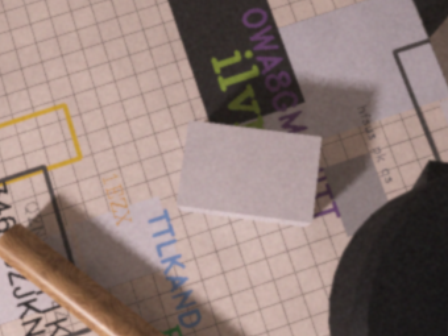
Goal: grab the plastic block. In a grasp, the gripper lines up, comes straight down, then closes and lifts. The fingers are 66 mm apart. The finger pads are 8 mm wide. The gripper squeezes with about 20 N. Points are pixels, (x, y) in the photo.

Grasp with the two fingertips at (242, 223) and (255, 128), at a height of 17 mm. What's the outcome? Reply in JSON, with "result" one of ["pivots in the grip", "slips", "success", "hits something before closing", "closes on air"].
{"result": "success"}
